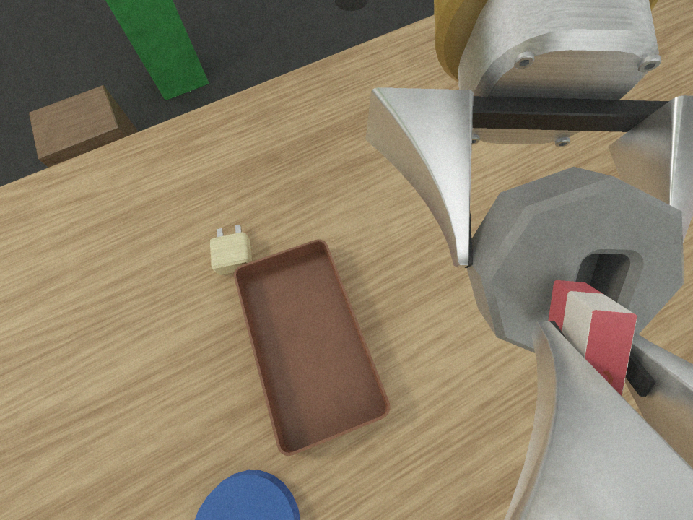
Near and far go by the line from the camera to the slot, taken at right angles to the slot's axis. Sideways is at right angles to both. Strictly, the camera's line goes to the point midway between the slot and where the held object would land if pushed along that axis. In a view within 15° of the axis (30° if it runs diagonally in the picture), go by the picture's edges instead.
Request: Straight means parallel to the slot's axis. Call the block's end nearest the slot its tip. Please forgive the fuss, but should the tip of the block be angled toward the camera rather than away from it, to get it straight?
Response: Yes

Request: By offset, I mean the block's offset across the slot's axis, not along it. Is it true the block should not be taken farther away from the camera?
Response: No

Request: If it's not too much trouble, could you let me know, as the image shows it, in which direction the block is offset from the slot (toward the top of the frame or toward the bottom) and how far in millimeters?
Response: Toward the bottom of the frame, 9.1 mm

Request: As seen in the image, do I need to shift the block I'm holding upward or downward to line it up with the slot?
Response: upward

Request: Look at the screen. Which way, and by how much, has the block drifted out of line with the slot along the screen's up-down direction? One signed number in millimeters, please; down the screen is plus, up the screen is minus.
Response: +9.1 mm
